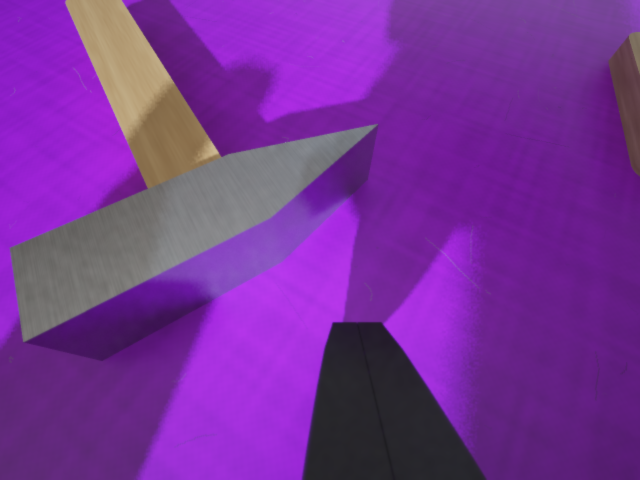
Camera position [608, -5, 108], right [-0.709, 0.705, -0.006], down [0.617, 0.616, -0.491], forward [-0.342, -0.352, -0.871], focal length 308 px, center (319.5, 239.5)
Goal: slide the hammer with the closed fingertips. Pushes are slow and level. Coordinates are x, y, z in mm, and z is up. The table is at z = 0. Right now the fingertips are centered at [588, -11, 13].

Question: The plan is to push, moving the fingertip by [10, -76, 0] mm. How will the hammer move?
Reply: It slides along with almost no turn.

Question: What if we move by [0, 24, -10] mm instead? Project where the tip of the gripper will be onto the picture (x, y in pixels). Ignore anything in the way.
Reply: [412, 408]

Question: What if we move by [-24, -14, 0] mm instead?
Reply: [371, 262]

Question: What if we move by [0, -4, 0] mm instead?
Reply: [345, 333]

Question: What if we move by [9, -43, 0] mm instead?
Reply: [241, 269]

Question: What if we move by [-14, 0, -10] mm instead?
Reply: [381, 318]
